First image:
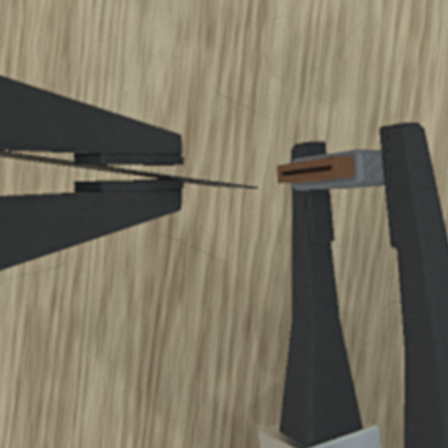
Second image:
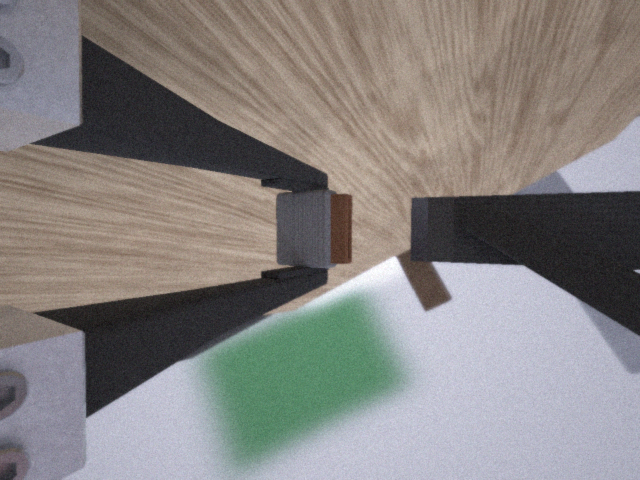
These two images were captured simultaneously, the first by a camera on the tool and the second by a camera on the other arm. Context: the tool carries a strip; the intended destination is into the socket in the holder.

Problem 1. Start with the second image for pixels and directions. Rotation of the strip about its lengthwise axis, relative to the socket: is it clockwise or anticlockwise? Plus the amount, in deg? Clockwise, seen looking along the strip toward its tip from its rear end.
Clockwise, 5 degrees
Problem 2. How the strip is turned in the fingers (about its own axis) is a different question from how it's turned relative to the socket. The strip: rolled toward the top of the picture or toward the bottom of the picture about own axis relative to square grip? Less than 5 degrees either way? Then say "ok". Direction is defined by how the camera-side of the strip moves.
ok
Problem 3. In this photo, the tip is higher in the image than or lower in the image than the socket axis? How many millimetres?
Lower, 0.1 mm
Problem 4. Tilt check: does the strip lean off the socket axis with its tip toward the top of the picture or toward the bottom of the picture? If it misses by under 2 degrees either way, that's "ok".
ok
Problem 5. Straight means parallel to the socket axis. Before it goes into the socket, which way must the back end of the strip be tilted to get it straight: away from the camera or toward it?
The back end must be tilted 8° toward the camera.
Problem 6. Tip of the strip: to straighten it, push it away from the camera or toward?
Away
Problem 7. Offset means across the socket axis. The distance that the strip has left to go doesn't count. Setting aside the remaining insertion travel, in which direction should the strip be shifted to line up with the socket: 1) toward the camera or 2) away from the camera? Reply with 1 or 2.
2
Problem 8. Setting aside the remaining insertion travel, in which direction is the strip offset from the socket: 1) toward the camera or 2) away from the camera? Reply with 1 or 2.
1
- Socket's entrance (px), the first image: [303, 170]
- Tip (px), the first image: [235, 187]
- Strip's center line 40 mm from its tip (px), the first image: [45, 160]
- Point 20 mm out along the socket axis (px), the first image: [227, 171]
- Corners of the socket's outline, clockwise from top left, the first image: [280, 171], [330, 164], [330, 170], [280, 176]
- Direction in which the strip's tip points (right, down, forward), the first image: [0.90, 0.12, 0.42]
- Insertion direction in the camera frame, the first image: [0.90, -0.01, 0.43]
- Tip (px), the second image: [410, 229]
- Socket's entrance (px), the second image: [349, 228]
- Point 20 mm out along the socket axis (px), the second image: [420, 229]
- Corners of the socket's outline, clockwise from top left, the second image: [348, 199], [350, 199], [350, 257], [348, 258]
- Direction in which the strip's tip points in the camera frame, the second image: [-0.92, -0.01, 0.38]
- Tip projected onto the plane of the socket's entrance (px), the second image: [344, 229]
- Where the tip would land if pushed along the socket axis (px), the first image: [304, 185]
